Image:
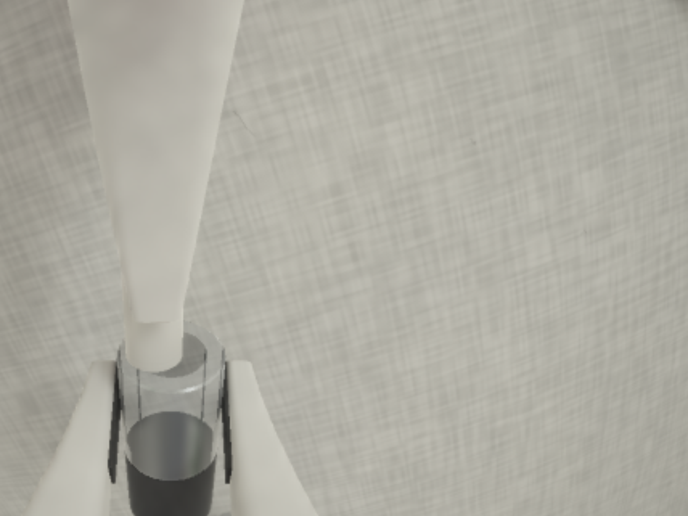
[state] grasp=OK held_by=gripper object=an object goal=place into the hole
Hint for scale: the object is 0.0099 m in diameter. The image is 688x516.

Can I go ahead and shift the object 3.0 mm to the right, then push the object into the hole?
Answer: No. Swing the object's rear end 2.5° nearer to the camera, pivoting on its tip. Then make that move, and guide it straight in.
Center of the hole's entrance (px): [171, 352]
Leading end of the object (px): [154, 353]
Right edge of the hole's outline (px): [206, 352]
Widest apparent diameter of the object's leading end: 57 px
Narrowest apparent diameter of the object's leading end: 36 px
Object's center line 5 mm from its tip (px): [153, 330]
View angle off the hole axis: 47.3°
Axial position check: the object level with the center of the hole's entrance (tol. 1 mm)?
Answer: Yes
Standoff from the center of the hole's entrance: 0.4 mm
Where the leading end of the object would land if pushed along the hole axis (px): [154, 354]
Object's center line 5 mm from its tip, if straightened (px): [153, 331]
